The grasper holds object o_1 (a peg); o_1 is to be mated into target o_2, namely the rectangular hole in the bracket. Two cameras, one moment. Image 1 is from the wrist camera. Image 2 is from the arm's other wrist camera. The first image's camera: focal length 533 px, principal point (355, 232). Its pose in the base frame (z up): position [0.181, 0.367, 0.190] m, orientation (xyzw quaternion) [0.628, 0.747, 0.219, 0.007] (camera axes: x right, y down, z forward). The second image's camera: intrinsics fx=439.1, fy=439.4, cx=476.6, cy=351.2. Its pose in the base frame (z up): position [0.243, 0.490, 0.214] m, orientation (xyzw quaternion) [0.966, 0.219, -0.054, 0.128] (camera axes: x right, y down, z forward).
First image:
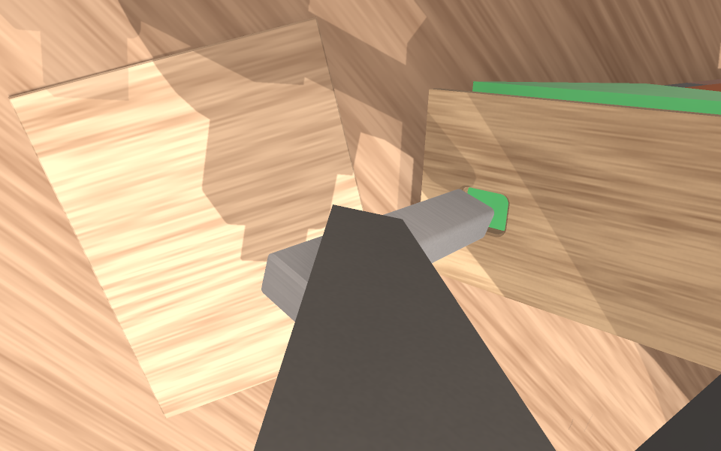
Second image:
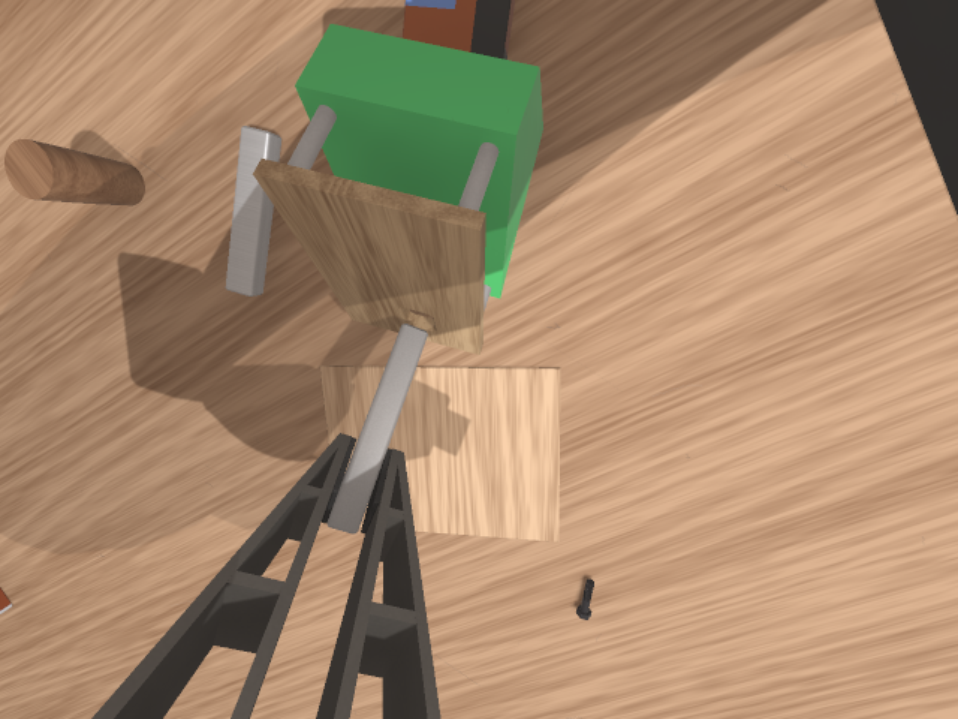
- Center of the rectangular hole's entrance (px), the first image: (481, 210)
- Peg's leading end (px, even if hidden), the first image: (470, 212)
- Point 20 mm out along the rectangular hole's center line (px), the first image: (443, 227)
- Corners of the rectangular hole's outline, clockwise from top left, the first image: (460, 185), (508, 196), (503, 236), (456, 224)
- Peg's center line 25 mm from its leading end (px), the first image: (419, 234)
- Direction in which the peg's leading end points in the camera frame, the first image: [0.66, -0.24, 0.72]
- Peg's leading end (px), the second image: (413, 331)
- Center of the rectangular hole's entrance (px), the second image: (418, 319)
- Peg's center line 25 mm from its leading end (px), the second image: (389, 396)
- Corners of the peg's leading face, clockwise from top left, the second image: (405, 322), (426, 331), (421, 339), (401, 332)
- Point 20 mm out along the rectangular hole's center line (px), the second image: (399, 370)
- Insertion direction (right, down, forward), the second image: [0.28, -0.91, 0.32]
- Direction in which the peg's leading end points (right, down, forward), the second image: [0.28, -0.91, 0.32]
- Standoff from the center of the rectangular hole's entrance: 4.6 mm
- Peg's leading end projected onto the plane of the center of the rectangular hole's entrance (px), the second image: (417, 320)
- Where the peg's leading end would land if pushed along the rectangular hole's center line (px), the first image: (479, 209)

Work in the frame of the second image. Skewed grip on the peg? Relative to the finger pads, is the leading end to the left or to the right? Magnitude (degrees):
1° right

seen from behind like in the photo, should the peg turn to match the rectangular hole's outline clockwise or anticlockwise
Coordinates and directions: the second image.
anticlockwise

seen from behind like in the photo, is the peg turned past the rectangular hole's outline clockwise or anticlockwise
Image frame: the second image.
clockwise

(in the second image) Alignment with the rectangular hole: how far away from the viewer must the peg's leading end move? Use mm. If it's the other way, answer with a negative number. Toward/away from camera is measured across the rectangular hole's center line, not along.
-0.7

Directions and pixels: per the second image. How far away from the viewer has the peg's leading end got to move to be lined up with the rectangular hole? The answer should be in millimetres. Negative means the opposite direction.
-0.7
